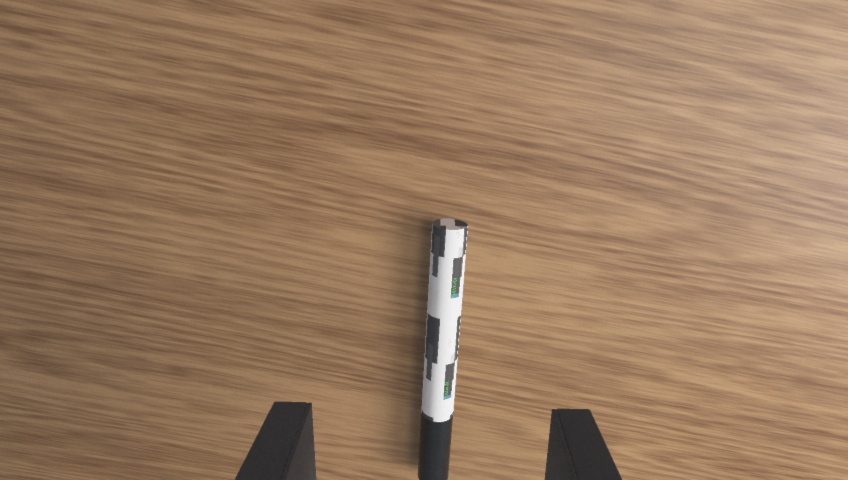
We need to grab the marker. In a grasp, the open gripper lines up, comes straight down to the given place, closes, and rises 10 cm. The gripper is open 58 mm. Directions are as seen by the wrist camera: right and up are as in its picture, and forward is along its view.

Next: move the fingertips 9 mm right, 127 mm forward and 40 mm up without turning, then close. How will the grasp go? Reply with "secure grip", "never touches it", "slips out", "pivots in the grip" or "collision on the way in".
secure grip
